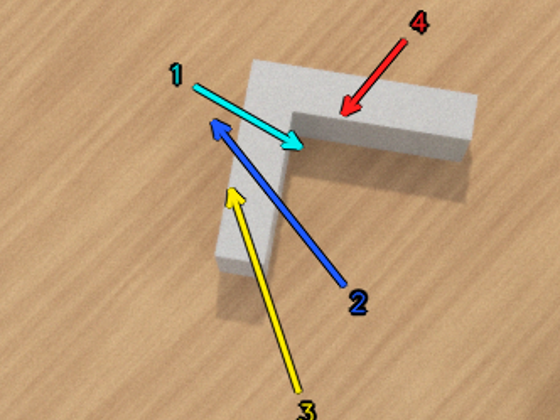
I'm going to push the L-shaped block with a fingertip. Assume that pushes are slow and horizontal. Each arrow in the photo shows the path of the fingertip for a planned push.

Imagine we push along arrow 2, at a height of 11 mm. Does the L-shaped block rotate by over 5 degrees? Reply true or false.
true
